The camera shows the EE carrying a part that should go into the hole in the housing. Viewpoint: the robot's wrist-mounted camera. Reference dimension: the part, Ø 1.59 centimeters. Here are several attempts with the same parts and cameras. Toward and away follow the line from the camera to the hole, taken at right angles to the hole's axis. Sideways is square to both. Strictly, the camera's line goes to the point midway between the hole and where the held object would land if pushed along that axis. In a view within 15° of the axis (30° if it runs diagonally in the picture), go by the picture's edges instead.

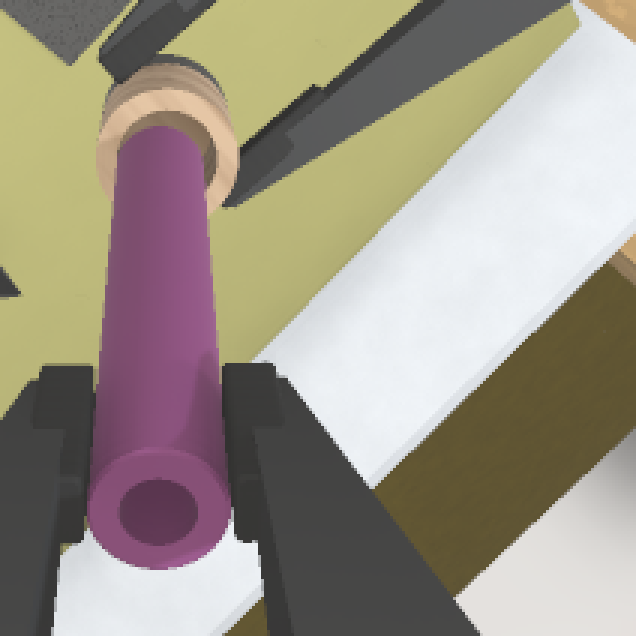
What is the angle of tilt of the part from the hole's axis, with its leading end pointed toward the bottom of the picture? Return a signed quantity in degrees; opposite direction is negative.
-5
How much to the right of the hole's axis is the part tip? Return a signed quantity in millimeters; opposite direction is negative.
-1
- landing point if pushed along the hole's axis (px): [160, 166]

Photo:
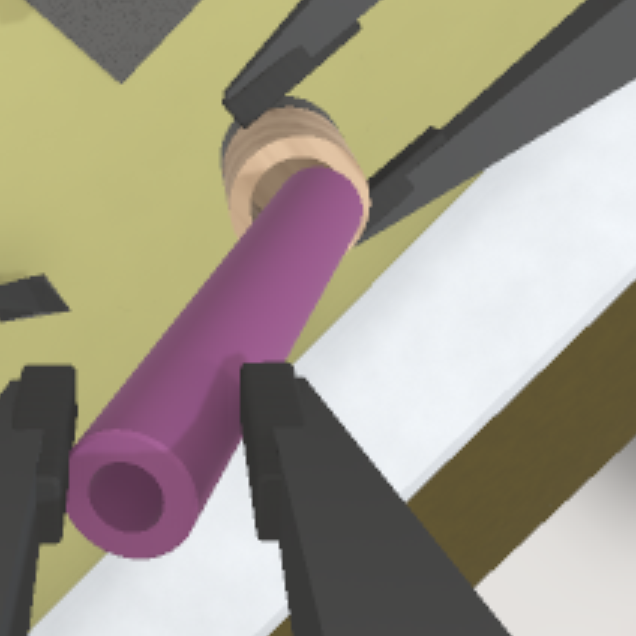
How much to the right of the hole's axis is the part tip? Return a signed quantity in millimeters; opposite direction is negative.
3
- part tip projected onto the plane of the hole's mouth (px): [315, 201]

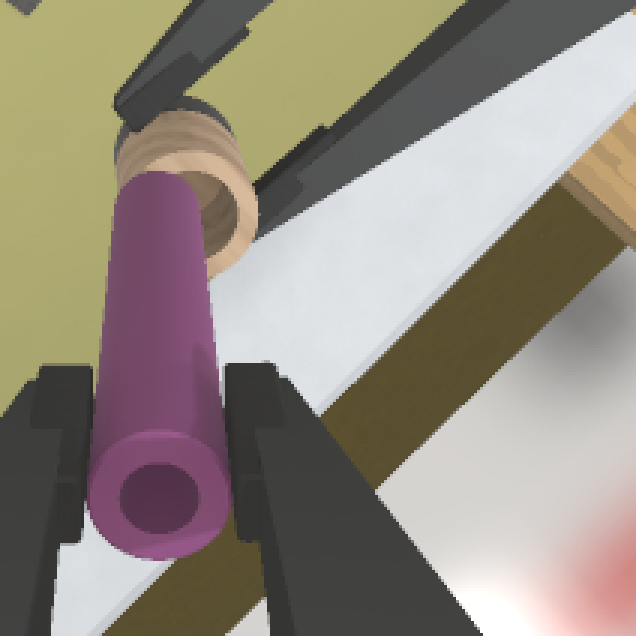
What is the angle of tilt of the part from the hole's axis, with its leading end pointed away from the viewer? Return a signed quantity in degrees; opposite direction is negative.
5
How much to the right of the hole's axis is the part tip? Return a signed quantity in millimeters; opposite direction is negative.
-6
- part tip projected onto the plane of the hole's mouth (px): [155, 205]

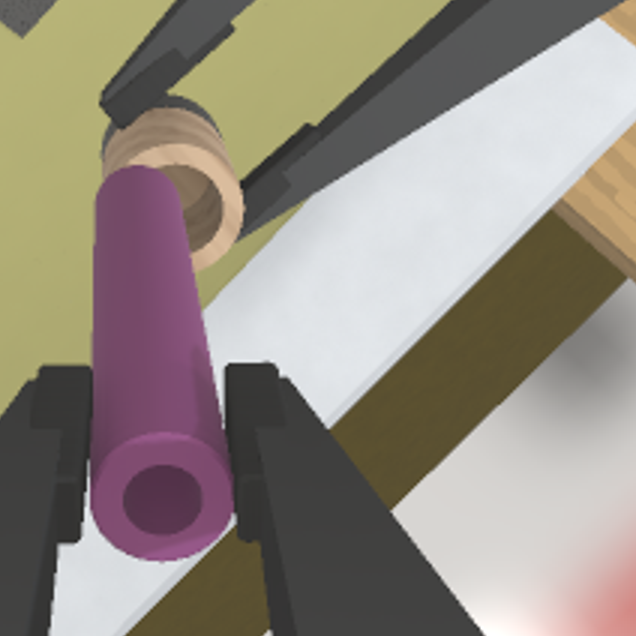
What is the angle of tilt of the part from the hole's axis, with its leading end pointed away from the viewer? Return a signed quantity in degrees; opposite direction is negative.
3
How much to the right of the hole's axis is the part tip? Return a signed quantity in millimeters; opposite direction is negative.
-7
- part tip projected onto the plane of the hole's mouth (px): [136, 199]

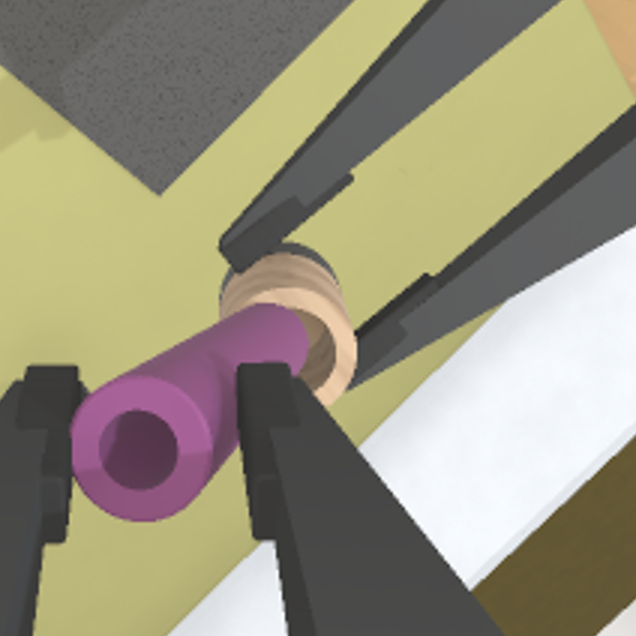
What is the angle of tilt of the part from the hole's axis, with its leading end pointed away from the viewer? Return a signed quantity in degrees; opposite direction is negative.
13
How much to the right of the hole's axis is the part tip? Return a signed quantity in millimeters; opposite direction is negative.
-4
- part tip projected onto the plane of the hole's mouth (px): [265, 341]
